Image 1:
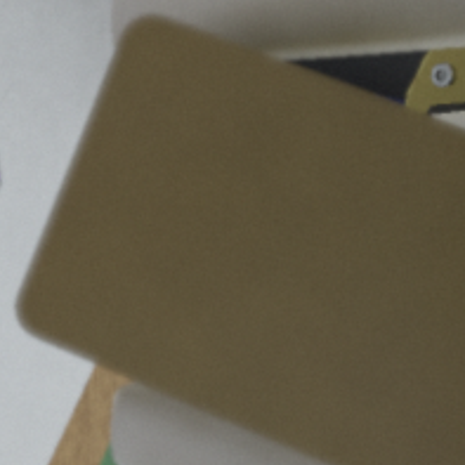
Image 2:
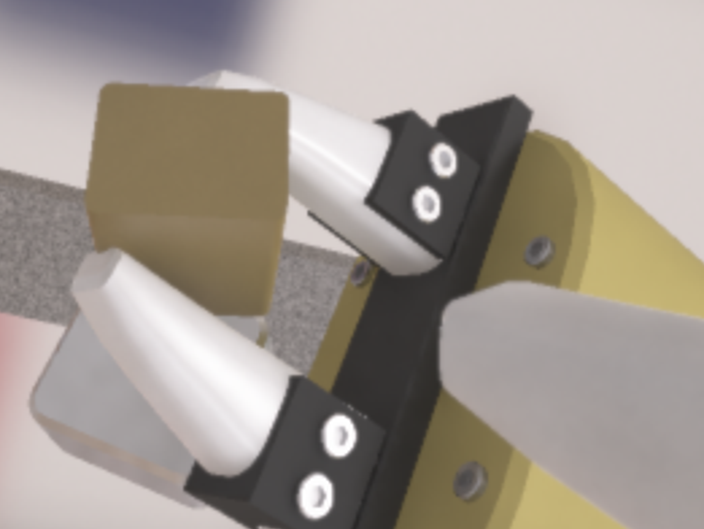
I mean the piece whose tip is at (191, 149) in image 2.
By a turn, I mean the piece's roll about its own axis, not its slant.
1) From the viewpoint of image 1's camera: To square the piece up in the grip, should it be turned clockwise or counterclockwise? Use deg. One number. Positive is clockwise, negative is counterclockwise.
-22
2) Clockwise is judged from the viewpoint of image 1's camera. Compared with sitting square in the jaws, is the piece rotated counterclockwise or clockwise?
Clockwise
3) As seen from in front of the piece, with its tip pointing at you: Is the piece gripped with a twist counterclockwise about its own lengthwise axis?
Yes
